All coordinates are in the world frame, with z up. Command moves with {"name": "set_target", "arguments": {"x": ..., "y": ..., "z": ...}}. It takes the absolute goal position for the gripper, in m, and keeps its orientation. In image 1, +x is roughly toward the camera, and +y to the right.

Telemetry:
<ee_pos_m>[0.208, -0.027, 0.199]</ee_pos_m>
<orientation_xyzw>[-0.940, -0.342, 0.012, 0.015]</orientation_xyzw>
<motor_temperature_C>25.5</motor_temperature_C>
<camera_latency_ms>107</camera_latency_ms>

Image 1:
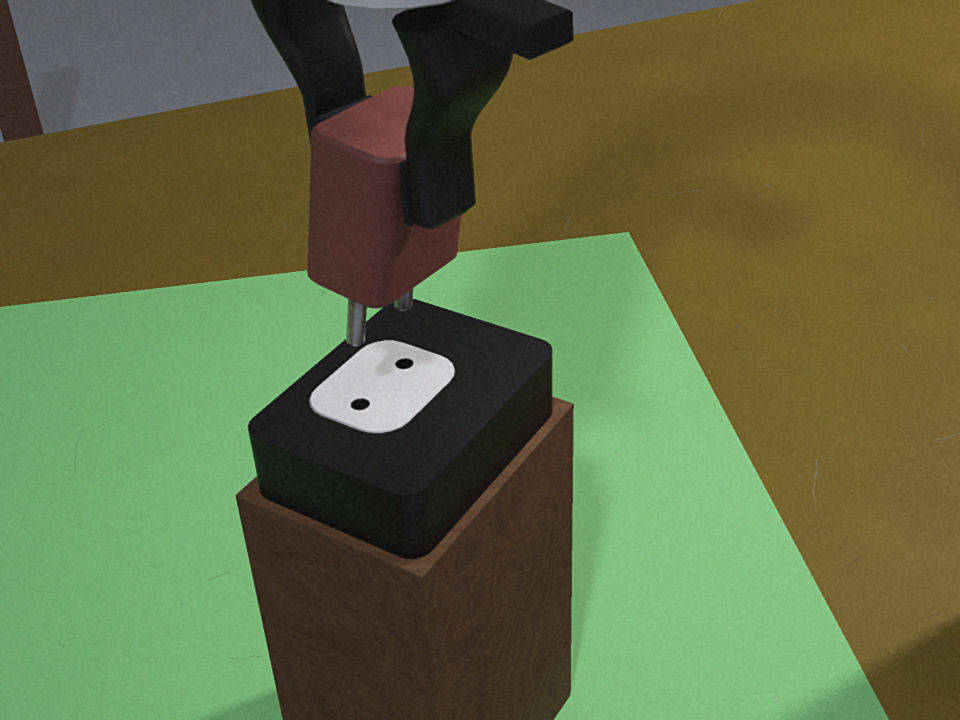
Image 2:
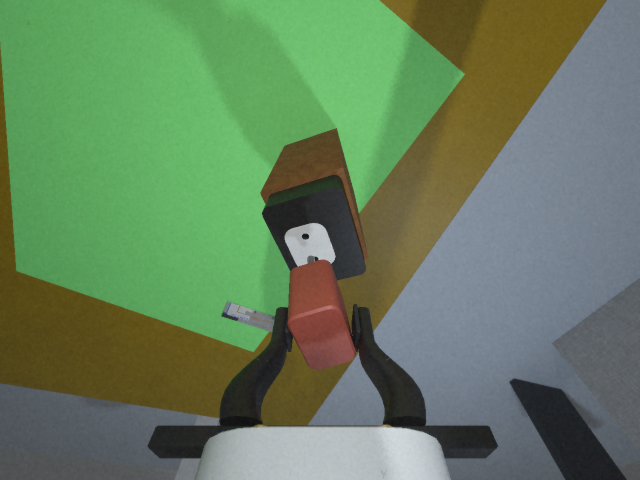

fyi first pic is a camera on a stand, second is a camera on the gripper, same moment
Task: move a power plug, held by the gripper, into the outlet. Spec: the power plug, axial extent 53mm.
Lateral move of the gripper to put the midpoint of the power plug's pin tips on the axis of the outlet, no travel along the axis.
{"name": "set_target", "arguments": {"x": 0.204, "y": -0.028, "z": 0.199}}

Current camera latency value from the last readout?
107 ms

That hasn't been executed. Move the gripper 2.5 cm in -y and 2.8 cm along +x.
{"name": "set_target", "arguments": {"x": 0.236, "y": -0.052, "z": 0.199}}
